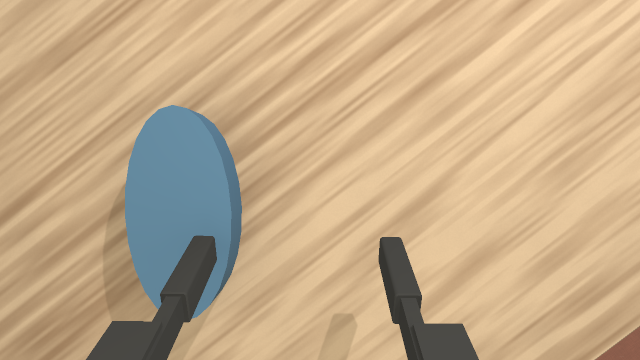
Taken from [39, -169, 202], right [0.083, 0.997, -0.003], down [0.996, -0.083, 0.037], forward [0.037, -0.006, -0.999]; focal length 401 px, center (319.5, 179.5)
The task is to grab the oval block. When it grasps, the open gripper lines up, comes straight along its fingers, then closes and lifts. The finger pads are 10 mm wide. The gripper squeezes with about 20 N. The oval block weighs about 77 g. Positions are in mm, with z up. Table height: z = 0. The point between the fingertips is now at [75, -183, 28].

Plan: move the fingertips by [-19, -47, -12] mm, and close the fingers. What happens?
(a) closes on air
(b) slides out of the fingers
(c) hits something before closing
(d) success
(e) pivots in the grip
d

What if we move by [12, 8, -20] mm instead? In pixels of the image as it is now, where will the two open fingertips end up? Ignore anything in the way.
[244, 263] and [390, 264]
